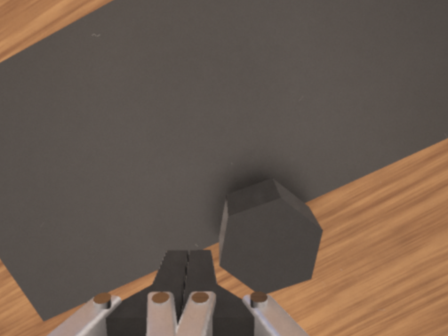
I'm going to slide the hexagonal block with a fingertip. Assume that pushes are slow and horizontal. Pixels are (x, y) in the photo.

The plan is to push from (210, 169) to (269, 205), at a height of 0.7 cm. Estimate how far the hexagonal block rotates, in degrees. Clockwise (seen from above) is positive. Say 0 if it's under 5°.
27
